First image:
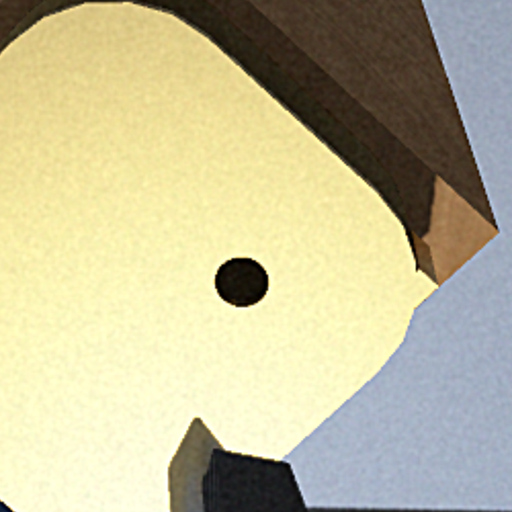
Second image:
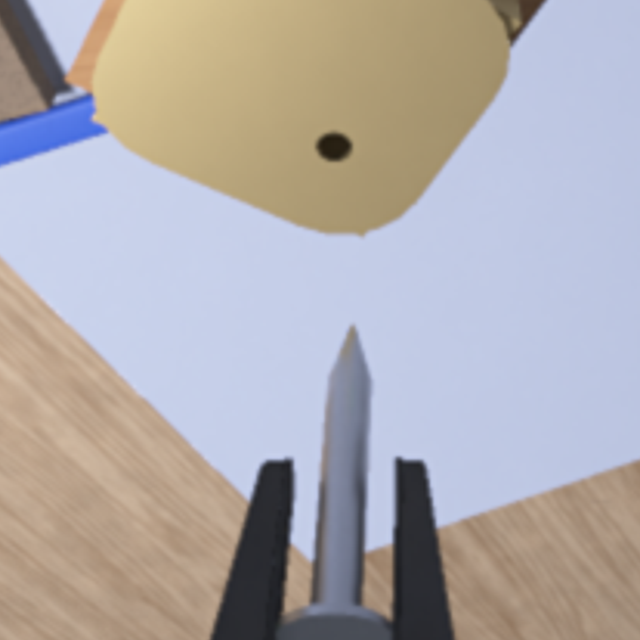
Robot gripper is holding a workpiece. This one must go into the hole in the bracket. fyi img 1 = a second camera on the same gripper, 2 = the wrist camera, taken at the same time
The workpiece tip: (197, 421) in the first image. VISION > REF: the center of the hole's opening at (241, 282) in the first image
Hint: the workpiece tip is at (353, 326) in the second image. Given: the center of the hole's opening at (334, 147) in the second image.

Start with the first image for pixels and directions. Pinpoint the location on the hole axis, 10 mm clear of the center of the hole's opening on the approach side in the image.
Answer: (239, 319)

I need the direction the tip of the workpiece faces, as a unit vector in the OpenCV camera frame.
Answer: [0.00, -0.32, 0.95]

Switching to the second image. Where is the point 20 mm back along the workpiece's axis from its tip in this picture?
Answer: (344, 467)

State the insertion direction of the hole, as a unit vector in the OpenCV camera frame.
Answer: [-0.02, -0.55, 0.84]

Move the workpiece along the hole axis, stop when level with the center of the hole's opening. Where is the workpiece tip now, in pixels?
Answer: (366, 126)

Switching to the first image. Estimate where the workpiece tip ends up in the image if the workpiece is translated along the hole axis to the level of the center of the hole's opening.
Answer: (216, 230)

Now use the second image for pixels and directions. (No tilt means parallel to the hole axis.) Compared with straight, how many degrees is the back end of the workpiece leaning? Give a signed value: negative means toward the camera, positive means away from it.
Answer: +6°

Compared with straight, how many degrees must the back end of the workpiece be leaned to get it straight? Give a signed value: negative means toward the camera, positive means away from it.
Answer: -6°

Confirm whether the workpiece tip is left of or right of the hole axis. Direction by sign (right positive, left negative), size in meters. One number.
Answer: 0.0049

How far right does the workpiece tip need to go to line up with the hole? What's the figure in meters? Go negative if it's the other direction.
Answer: -0.0049

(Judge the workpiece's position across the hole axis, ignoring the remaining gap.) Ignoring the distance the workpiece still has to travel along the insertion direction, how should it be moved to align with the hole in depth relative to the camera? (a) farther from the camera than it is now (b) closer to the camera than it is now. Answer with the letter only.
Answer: a
